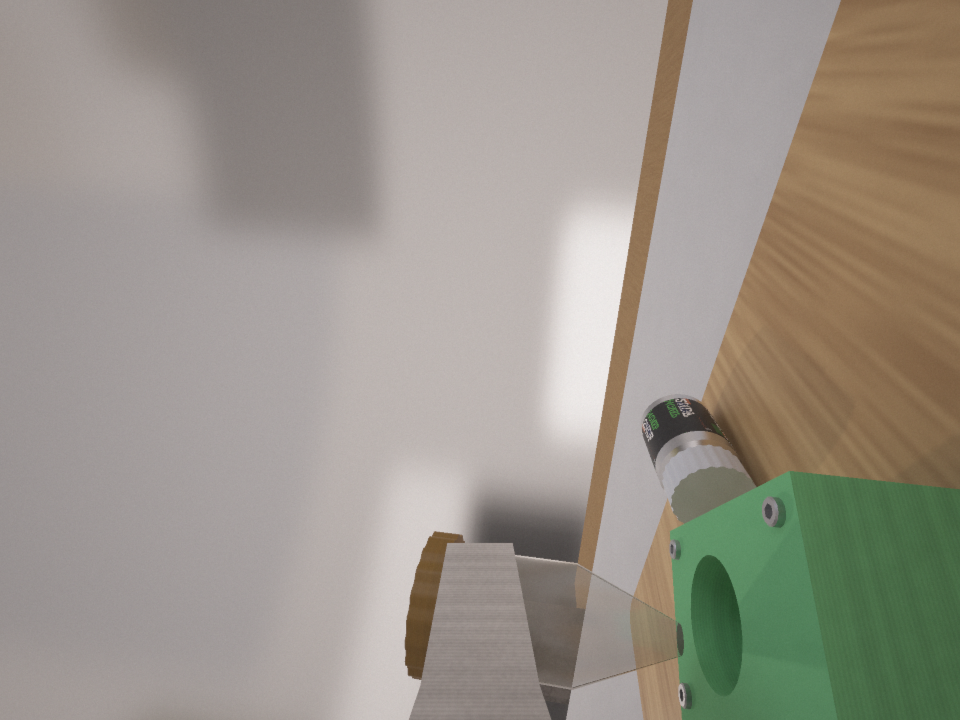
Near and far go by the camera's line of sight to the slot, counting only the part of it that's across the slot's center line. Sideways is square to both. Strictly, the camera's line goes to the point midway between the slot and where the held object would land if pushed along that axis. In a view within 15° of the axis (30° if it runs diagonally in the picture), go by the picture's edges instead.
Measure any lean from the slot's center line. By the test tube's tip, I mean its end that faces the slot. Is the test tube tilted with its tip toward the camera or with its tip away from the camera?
It's tilted 5° with its tip toward the camera.
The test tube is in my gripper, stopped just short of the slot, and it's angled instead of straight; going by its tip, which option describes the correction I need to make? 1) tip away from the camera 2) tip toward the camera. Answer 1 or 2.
1
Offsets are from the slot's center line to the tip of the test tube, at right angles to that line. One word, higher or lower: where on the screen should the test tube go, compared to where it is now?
higher
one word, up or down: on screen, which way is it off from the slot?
down
